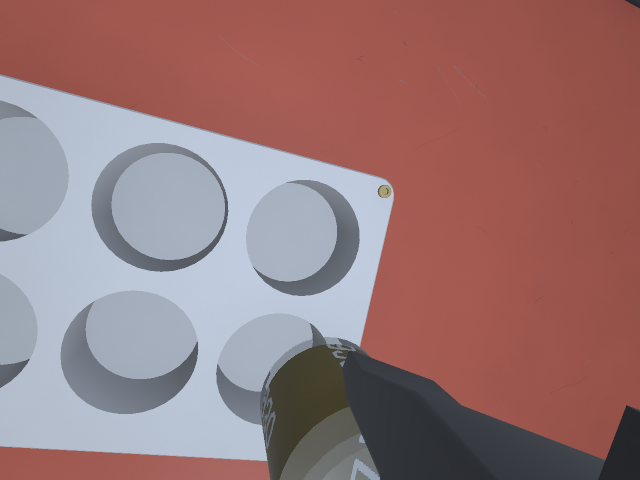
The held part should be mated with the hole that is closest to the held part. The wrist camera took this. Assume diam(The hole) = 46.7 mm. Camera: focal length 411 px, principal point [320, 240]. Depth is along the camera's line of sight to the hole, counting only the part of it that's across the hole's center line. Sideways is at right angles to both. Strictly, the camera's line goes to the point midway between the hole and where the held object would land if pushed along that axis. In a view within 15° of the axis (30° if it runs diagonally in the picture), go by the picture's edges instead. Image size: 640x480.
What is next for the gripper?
Tilt the held part's back end 2° right and 2° away from the camera, pivoting on its leading end. Shift the held part 11 mm left and 5 mm towards the camera. Then guide it straight in.
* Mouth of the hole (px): [275, 369]
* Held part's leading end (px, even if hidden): [322, 396]
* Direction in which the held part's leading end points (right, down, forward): [-0.21, -0.07, 0.97]
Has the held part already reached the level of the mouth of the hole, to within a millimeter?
No
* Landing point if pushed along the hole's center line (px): [304, 366]
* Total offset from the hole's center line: 12 mm
